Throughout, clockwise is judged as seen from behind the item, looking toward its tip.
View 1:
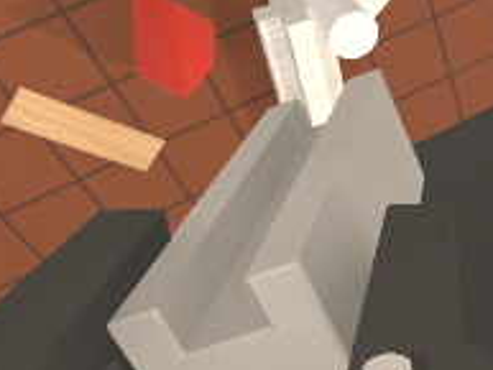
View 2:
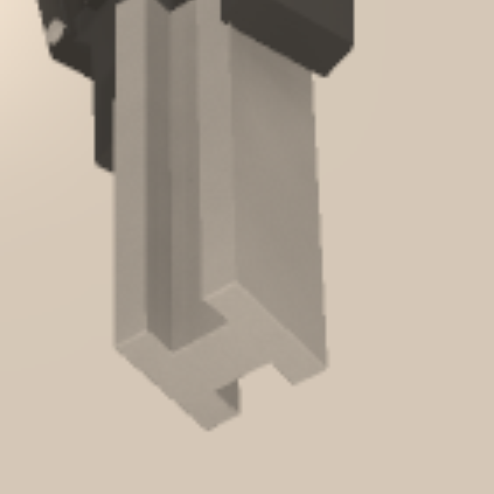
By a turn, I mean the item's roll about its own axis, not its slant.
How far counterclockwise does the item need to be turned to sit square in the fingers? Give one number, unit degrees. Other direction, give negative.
-19

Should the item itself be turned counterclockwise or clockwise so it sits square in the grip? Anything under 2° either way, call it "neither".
Clockwise

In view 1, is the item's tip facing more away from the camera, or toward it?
Away

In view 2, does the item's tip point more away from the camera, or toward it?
Toward
